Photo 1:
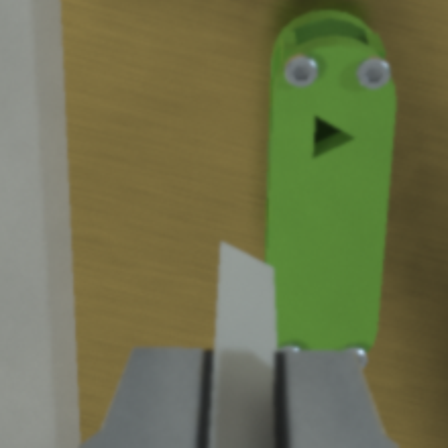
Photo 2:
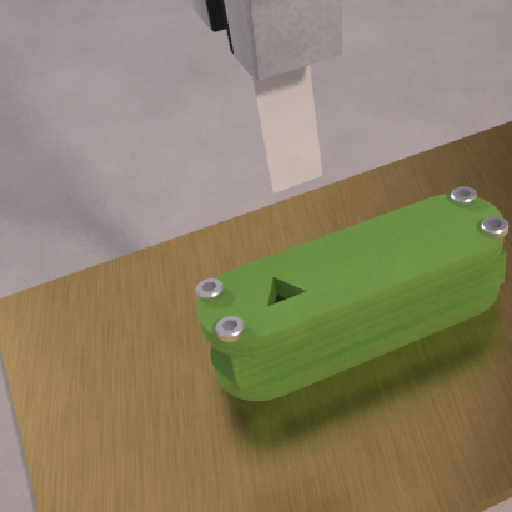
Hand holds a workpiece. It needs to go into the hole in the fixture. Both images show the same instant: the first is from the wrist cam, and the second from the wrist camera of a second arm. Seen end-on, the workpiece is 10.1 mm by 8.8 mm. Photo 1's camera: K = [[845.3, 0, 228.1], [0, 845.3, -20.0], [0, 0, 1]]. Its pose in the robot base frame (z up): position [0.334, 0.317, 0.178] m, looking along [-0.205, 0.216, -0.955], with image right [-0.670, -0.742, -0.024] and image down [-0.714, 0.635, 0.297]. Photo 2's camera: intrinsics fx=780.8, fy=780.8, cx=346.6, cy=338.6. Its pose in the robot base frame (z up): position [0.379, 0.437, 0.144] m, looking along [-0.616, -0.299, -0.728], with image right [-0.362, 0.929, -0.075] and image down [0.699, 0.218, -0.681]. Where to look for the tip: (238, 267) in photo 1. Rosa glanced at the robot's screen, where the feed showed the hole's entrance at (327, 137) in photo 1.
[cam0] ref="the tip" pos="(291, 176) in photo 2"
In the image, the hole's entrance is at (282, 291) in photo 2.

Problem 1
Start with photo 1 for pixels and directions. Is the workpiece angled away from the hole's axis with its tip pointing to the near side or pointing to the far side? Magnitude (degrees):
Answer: 0°

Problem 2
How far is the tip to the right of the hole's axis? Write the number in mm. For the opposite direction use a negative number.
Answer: -19

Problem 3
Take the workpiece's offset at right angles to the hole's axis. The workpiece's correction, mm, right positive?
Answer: 19 mm

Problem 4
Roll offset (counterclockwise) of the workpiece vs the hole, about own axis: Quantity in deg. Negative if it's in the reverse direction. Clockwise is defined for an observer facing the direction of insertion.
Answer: 1
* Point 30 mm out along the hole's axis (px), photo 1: (342, 215)
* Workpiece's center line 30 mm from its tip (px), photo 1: (235, 408)
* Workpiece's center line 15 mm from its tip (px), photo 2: (281, 105)
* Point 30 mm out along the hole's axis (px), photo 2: (263, 191)
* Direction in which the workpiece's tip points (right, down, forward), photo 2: [0.07, 0.68, 0.73]
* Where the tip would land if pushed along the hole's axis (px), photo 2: (316, 338)
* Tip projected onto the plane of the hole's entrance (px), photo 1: (241, 138)
